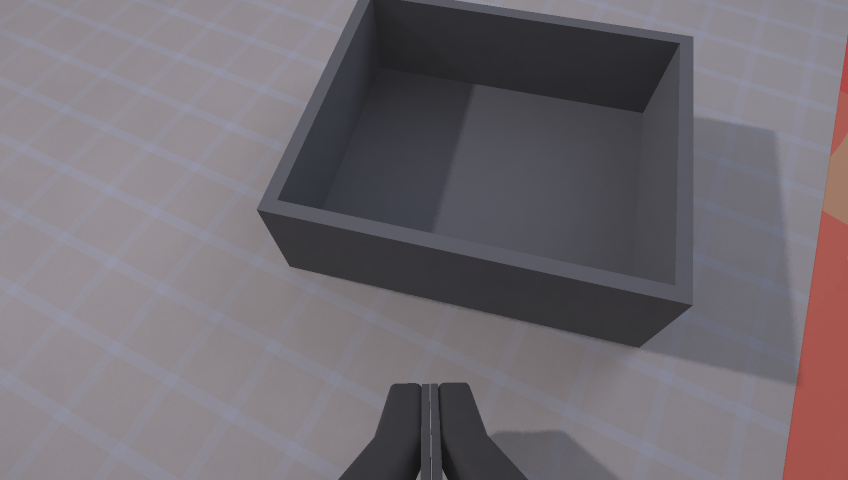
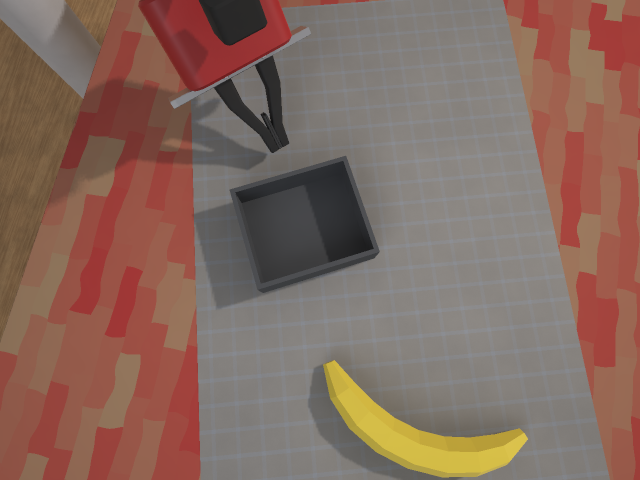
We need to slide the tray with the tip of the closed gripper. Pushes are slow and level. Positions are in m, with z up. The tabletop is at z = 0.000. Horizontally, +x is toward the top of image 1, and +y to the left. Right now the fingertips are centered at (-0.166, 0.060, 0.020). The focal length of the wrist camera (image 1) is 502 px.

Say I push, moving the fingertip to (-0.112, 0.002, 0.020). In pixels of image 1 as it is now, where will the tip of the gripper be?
(629, 204)

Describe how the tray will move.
It slides, and turns counterclockwise by about 30° (seen from above).
